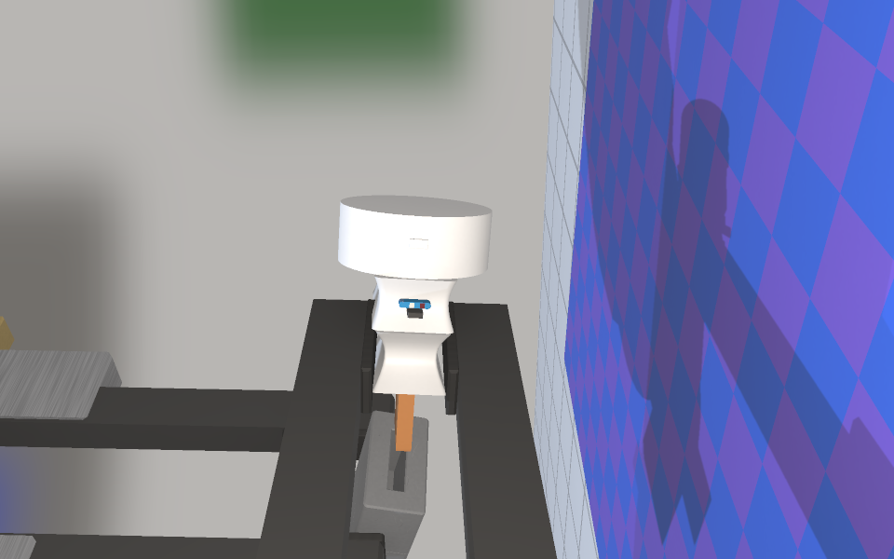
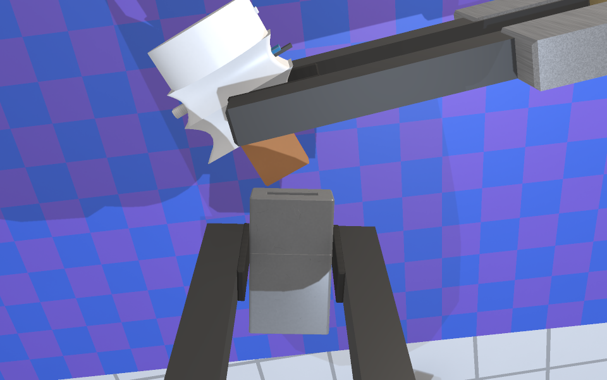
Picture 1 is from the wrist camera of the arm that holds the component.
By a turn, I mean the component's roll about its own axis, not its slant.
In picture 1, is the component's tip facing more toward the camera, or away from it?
away
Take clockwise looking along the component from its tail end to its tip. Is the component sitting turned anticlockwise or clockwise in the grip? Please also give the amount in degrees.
1.9° anticlockwise
